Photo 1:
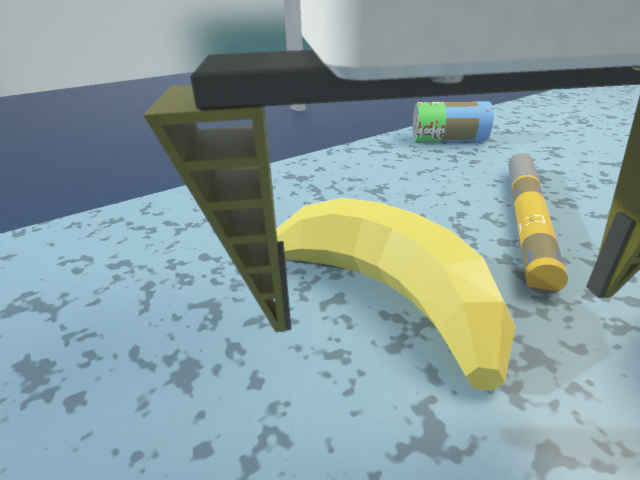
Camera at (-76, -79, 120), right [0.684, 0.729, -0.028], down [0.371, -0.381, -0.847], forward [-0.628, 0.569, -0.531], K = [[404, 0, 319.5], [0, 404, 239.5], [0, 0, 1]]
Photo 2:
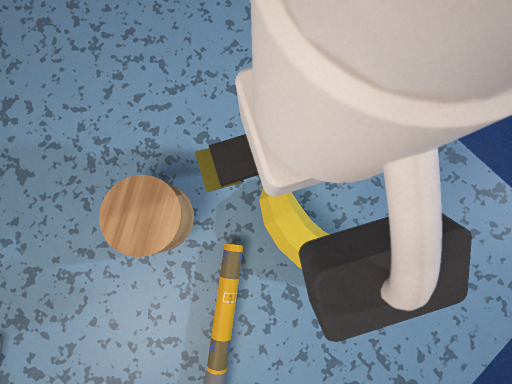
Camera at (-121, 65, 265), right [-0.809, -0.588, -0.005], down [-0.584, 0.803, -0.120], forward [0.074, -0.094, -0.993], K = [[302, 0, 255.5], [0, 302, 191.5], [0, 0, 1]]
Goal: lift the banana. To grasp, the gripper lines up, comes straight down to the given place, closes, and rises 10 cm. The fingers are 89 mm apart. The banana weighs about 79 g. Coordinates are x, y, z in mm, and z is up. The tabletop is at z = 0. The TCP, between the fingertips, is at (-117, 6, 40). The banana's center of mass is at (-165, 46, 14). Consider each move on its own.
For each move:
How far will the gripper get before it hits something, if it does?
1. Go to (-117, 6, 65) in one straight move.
All the way
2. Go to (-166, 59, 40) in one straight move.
All the way
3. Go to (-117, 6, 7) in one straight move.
All the way
